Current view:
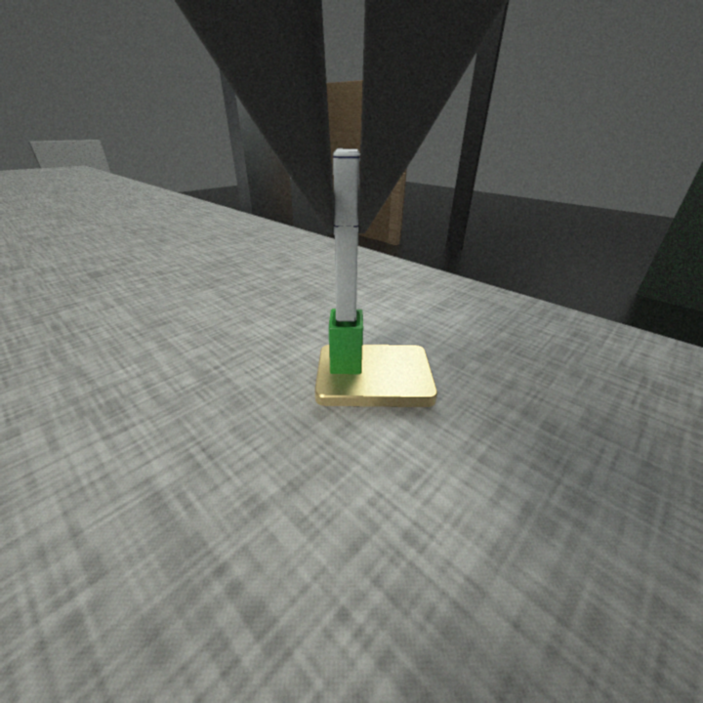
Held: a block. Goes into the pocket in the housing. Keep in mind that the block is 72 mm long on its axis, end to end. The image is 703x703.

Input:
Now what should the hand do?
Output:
It's lined up and straight, so push it straight in.
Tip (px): (346, 315)
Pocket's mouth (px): (346, 318)
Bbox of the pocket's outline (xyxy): [334, 311, 357, 325]
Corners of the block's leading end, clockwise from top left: (338, 309), (354, 309), (354, 321), (337, 321)
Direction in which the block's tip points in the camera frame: [-0.01, 0.83, 0.56]
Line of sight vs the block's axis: 61.9°
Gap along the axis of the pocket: 1.3 mm
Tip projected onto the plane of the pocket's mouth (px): (346, 317)
